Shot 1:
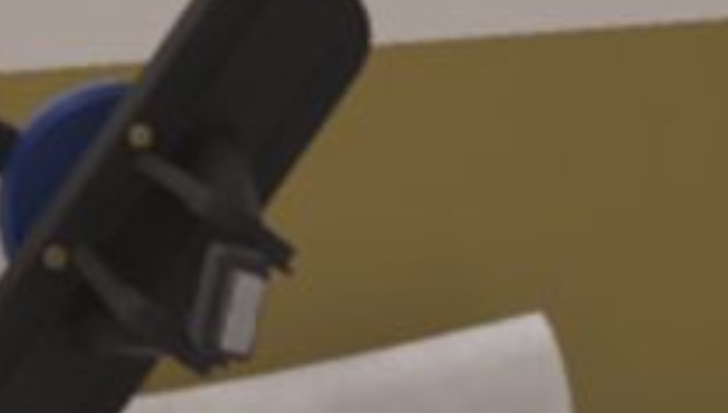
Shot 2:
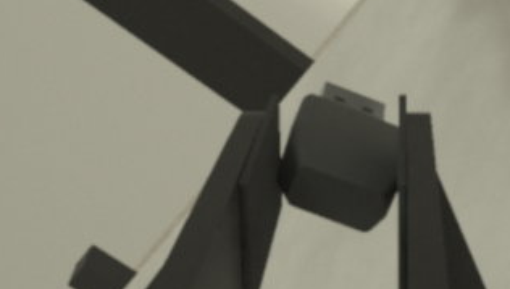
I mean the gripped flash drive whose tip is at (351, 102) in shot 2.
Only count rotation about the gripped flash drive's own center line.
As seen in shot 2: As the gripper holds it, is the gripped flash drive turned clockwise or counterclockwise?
Clockwise
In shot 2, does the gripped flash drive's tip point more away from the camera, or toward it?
Away
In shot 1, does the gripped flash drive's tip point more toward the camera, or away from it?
Toward
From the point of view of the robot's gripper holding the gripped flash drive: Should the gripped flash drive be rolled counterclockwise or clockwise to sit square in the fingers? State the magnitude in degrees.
Counterclockwise, 22°
